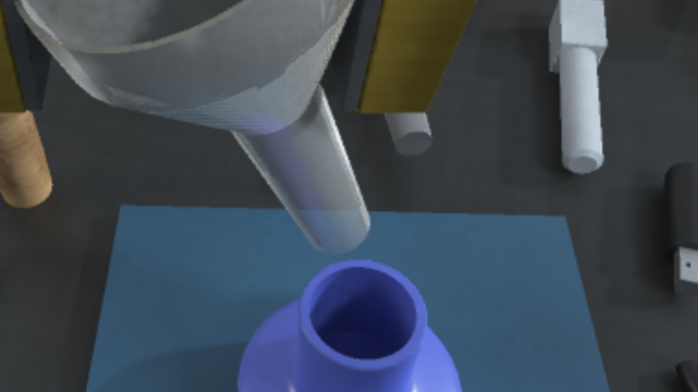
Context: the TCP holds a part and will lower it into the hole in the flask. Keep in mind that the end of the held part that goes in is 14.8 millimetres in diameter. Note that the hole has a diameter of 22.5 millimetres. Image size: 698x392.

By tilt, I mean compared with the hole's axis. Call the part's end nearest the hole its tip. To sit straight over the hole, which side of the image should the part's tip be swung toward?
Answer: Left
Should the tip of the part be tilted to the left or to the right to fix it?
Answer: The tip should be tilted to the left.
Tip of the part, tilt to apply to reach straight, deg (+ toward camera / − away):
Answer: 11°
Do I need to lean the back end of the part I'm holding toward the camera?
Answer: No.
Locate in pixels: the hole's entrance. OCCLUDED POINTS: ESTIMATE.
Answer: (362, 311)
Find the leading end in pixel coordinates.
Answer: (337, 225)
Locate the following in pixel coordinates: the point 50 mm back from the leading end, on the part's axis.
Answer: (248, 57)
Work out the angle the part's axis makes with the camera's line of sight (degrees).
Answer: 30 degrees
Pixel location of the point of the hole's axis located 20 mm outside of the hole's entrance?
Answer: (372, 259)
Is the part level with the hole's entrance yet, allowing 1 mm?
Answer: no
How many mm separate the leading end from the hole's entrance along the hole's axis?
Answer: 29.0 mm
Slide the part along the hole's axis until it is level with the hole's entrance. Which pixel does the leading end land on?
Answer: (328, 304)
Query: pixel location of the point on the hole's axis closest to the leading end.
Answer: (377, 232)
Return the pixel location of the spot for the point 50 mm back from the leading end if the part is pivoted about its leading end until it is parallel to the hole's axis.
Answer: (363, 6)
